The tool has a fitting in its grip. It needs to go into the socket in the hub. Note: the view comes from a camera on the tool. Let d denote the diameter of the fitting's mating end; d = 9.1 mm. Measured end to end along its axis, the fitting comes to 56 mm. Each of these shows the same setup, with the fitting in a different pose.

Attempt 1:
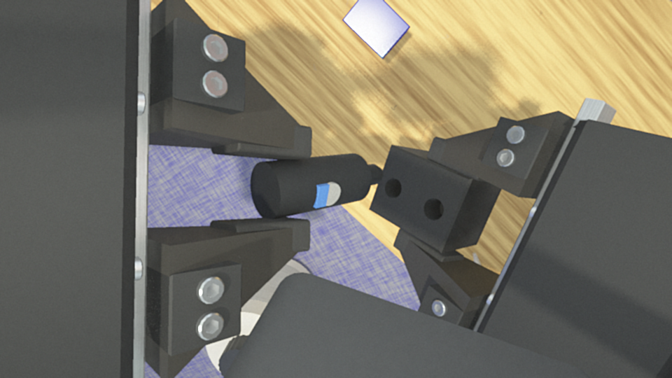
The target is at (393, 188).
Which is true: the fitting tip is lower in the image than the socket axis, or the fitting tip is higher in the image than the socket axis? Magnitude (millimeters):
higher, 6.4 mm

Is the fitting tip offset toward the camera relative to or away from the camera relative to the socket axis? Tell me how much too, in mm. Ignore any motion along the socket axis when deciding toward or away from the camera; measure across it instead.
toward, 5.0 mm

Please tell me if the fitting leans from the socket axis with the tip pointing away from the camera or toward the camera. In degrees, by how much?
toward, 4°

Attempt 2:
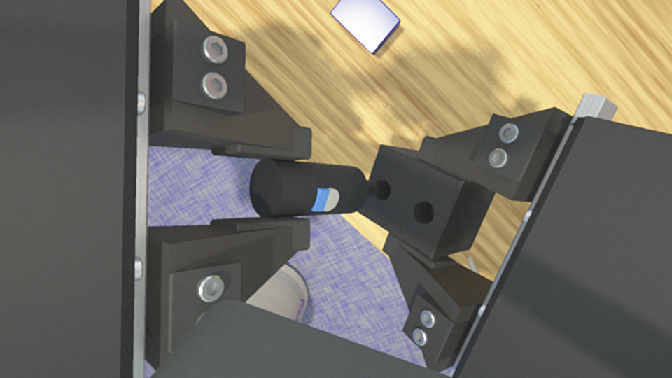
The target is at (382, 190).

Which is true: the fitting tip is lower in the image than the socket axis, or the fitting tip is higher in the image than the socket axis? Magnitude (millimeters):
0.0 mm

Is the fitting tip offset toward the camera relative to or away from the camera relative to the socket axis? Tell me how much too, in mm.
0.0 mm

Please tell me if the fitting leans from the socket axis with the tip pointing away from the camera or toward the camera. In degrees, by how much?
0°

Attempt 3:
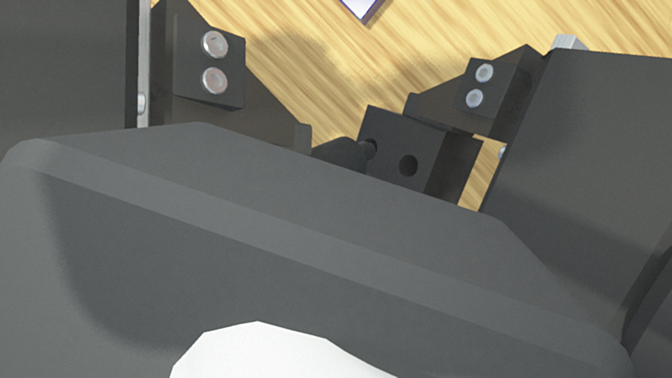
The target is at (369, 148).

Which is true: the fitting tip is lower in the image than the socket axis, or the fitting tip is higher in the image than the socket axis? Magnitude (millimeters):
lower, 0.5 mm

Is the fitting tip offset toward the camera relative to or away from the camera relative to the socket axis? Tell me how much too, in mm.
toward, 8.5 mm

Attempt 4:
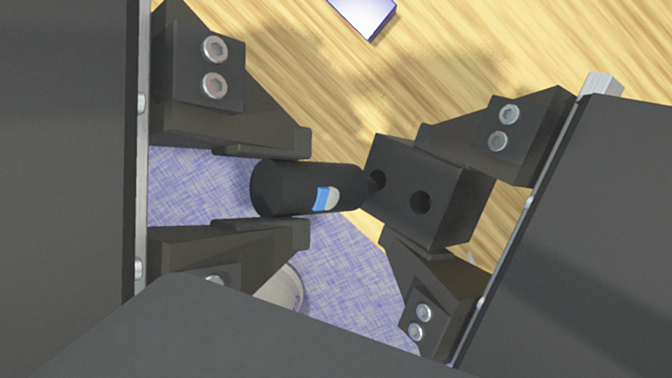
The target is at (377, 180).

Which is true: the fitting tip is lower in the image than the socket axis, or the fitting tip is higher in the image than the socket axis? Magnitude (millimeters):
lower, 3.0 mm

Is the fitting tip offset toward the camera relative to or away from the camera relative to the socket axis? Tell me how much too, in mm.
away, 2.1 mm

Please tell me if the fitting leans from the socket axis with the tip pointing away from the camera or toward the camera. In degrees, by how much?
0°

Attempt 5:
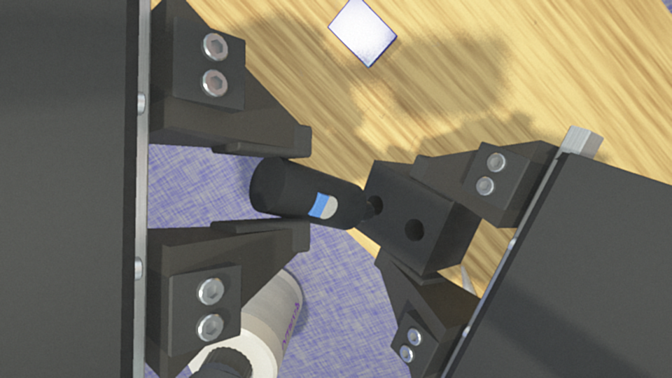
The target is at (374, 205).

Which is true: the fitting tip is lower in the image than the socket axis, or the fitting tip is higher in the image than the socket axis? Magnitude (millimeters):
lower, 3.2 mm

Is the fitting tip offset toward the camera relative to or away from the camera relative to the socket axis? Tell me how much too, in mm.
toward, 3.3 mm

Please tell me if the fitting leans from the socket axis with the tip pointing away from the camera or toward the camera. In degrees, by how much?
away, 2°

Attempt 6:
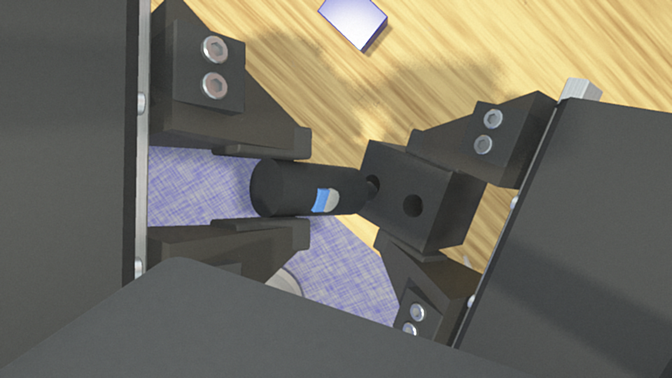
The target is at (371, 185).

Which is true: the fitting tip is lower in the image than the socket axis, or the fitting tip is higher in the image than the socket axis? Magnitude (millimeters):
lower, 3.0 mm

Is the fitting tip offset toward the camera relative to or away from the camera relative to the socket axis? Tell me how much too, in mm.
toward, 2.5 mm

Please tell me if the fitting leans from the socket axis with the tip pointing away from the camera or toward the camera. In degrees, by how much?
0°

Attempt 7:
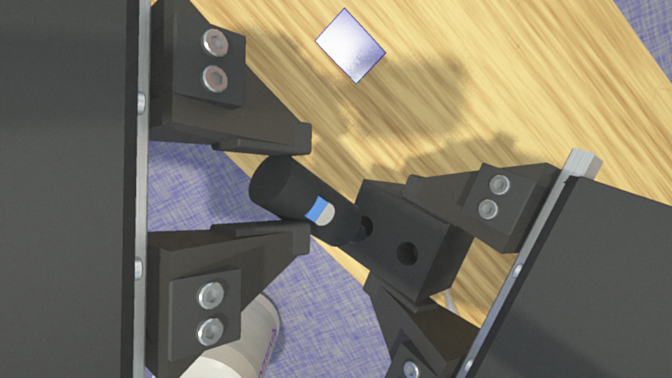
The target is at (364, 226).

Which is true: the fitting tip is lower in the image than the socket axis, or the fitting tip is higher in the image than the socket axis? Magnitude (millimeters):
lower, 4.2 mm

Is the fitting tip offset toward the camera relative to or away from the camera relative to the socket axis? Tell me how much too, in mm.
away, 1.1 mm

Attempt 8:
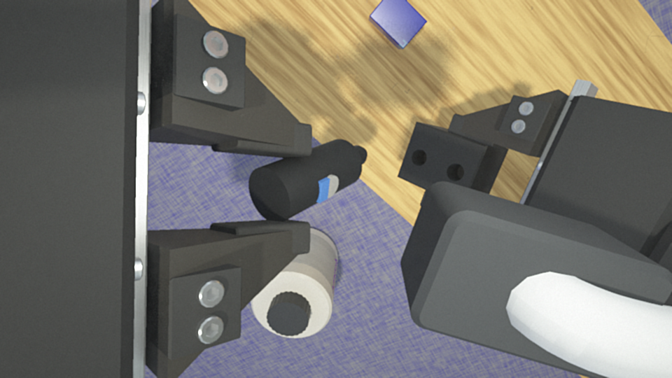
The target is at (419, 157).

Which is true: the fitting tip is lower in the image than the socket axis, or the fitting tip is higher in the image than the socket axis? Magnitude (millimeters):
higher, 0.3 mm

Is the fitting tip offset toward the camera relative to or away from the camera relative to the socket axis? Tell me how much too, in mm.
toward, 4.7 mm

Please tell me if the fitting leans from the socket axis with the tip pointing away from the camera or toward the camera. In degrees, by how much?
away, 4°
